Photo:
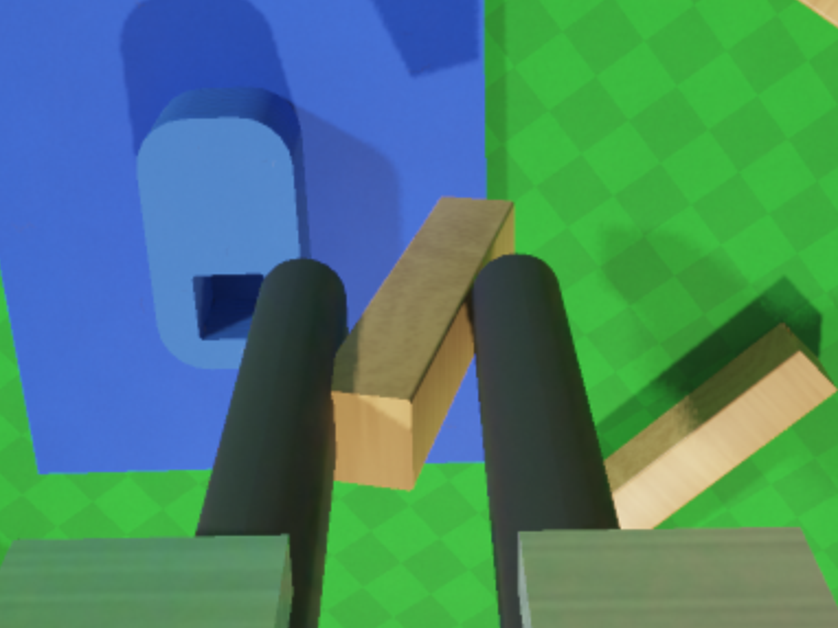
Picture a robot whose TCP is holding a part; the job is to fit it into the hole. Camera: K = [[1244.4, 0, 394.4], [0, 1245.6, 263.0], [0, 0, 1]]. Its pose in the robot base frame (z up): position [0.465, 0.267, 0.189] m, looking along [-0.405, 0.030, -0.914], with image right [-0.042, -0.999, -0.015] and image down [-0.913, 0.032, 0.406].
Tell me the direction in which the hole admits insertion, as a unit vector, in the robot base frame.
[0.00, 0.00, -1.00]
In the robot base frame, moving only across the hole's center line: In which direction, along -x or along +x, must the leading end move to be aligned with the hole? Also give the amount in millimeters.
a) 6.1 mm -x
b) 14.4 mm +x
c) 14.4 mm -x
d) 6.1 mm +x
c
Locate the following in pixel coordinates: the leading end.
(477, 233)
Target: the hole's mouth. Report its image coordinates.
(231, 307)
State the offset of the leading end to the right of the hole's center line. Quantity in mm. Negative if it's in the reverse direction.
34.2
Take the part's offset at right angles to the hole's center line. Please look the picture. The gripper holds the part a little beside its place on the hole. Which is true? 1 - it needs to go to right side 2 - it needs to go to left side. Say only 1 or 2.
2
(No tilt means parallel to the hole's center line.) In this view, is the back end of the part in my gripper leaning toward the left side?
Yes
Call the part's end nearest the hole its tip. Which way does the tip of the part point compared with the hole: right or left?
Right
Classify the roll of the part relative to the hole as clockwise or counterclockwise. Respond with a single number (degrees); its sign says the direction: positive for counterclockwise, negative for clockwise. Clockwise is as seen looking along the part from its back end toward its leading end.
-1
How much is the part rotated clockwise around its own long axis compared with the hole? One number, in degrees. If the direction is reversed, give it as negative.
1
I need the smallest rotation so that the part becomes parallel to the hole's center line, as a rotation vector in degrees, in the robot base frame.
[15, 0, 0]
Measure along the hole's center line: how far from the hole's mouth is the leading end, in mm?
8.8 mm
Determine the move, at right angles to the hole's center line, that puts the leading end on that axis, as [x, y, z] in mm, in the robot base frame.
[-14.4, 37.0, 0.0]
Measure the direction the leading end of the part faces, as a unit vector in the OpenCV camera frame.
[0.27, -0.40, 0.88]
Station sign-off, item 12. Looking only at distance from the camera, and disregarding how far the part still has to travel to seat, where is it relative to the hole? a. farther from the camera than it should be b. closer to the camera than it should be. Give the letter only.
b
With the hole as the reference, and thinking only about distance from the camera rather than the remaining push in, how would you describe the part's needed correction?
Further from the camera
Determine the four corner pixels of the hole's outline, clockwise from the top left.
(191, 275), (264, 273), (270, 338), (199, 340)
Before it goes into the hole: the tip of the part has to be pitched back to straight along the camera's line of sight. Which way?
Away from the lens
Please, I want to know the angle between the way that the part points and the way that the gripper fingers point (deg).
15
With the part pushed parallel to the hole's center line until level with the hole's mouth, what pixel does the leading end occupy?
(474, 210)
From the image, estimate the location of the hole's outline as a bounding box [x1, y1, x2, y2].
[191, 273, 270, 340]
